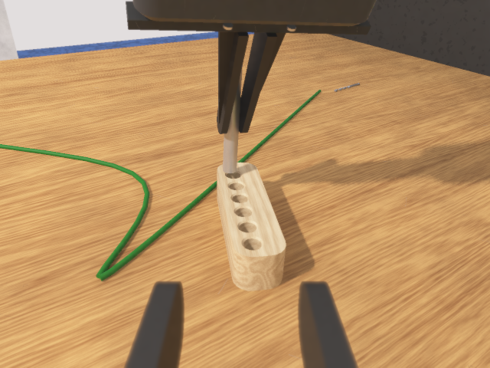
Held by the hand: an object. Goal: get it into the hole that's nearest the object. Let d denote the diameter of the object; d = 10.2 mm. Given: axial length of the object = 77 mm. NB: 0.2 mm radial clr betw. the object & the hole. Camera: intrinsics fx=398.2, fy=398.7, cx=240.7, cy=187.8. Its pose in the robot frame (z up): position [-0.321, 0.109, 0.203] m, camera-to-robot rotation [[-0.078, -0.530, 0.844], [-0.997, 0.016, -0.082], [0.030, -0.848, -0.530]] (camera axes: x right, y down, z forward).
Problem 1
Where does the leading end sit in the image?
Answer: x=229, y=170
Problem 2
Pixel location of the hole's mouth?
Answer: x=233, y=174
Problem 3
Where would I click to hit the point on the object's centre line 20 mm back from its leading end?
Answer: x=230, y=145
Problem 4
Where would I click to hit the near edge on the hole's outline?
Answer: x=233, y=177
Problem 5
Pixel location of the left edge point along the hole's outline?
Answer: x=226, y=174
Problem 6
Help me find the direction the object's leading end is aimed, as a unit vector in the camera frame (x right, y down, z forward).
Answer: [-0.06, 0.87, 0.49]
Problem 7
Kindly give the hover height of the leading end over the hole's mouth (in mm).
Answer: 3.4
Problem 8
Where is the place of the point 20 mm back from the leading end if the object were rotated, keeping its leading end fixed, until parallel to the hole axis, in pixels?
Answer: x=229, y=146
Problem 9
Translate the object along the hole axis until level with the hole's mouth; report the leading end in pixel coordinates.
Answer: x=229, y=174
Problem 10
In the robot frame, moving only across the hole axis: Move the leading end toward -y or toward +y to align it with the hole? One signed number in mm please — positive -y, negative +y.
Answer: 3.0
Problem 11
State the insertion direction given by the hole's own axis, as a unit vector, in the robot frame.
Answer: [0.00, 0.00, -1.00]
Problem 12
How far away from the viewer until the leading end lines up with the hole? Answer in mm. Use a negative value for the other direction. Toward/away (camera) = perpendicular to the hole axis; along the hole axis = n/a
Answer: 0.8
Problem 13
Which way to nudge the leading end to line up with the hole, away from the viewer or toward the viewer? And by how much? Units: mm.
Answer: 0.8 mm away
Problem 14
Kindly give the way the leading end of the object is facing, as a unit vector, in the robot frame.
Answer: [-0.04, 0.03, -1.00]
